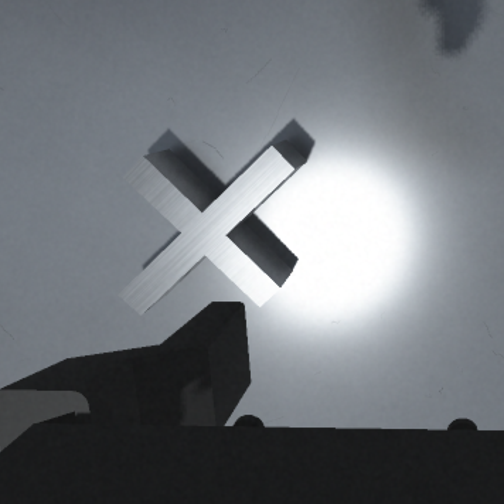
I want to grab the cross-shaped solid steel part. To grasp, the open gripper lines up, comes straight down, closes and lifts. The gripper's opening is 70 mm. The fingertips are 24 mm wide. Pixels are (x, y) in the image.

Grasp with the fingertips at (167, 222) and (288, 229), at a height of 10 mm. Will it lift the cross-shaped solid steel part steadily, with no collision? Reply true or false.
true
